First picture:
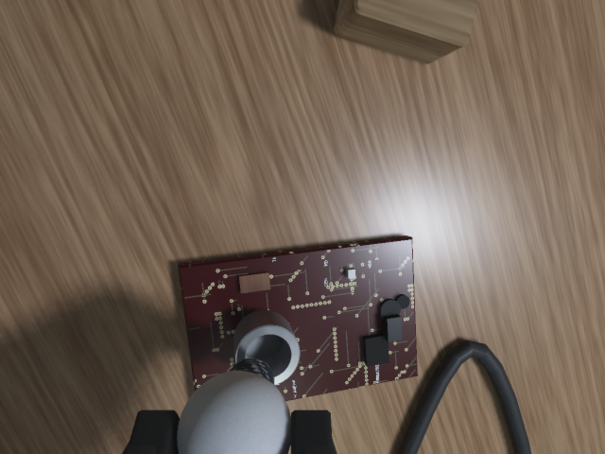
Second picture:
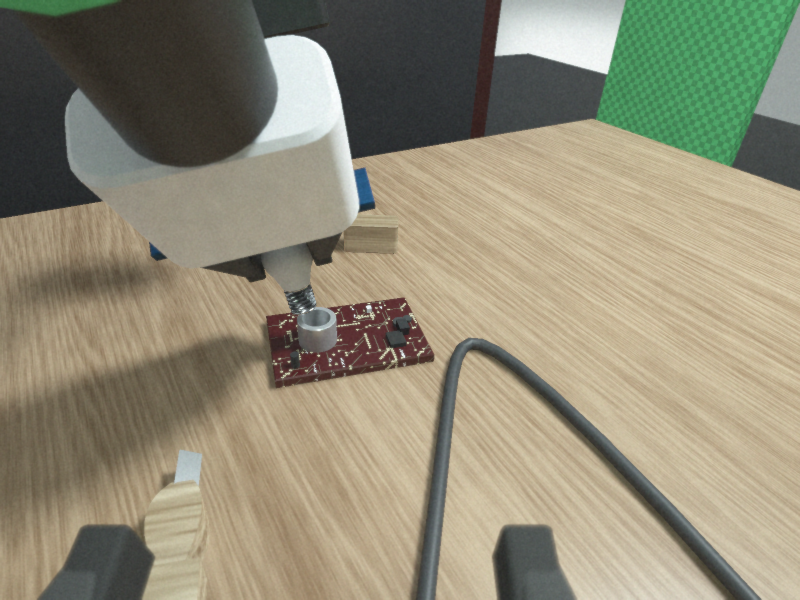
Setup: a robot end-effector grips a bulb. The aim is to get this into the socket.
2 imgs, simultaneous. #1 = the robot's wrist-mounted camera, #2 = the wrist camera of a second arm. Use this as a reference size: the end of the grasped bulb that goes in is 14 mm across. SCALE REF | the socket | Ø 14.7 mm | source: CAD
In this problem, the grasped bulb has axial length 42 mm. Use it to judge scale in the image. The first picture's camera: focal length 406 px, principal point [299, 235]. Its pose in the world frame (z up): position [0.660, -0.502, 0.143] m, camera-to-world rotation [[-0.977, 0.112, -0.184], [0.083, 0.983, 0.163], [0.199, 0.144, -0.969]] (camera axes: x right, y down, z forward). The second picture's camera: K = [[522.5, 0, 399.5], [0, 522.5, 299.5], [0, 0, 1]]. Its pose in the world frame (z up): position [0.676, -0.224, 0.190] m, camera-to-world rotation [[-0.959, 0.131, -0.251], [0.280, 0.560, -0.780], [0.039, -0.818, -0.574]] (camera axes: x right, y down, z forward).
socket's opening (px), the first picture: [268, 356]
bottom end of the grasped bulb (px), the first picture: [251, 380]
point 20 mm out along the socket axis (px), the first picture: [277, 389]
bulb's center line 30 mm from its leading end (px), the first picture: [235, 431]
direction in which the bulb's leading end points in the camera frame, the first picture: [0.00, -0.01, 1.00]
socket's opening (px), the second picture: [316, 317]
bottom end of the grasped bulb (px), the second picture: [303, 308]
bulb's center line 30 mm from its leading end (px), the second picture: [286, 255]
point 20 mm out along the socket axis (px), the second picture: [314, 286]
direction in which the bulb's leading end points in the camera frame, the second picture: [0.18, 0.85, 0.49]
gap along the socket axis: 8.9 mm
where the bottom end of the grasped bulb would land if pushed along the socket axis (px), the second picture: [305, 321]
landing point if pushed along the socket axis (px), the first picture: [249, 366]

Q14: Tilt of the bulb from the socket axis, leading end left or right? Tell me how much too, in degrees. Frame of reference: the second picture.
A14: right, 12 deg

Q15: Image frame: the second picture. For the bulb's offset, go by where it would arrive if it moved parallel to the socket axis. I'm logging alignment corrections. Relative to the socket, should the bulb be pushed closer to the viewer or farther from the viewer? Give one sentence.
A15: It should be pushed farther from the viewer.

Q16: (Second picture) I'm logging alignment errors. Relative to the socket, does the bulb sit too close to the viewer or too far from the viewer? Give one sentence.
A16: It sits too close to the viewer.

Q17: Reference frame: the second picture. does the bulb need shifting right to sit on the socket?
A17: yes

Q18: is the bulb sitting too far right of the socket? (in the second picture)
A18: no

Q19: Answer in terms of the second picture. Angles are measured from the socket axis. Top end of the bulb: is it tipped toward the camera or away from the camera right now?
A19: away

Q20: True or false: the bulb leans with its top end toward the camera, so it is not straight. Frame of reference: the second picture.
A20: False
